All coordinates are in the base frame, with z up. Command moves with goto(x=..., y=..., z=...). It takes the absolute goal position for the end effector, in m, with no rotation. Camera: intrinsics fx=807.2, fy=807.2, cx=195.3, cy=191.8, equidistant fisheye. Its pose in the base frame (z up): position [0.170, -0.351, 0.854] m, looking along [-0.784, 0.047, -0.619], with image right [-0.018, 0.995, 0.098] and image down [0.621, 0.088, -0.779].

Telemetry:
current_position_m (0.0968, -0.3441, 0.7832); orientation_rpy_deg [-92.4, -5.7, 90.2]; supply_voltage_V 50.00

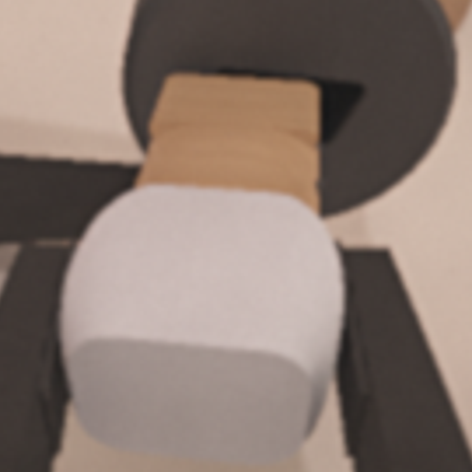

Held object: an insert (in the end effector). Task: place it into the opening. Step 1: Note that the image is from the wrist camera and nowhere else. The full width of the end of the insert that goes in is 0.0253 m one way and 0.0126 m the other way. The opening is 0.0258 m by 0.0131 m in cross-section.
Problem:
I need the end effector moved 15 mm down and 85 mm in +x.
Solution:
goto(x=0.1818, y=-0.3441, z=0.7682)
